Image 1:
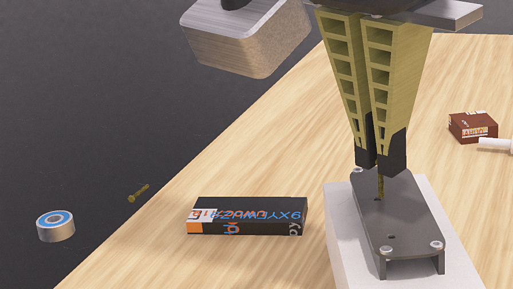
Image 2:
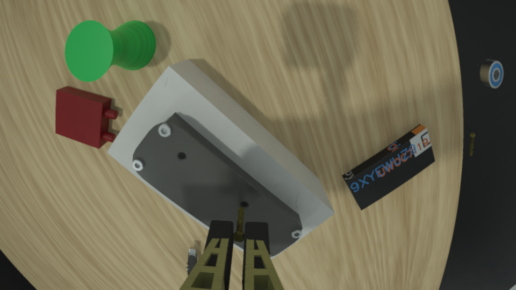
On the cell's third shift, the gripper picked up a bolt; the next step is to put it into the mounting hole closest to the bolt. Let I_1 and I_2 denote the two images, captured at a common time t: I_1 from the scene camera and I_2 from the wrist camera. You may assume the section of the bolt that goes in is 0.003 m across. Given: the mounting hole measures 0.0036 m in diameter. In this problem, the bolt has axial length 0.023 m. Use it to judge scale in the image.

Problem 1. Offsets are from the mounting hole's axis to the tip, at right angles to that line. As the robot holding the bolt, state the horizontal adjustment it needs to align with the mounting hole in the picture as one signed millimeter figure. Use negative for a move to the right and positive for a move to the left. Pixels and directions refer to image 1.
+2 mm
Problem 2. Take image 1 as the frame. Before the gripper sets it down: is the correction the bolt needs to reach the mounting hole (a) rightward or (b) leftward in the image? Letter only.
b
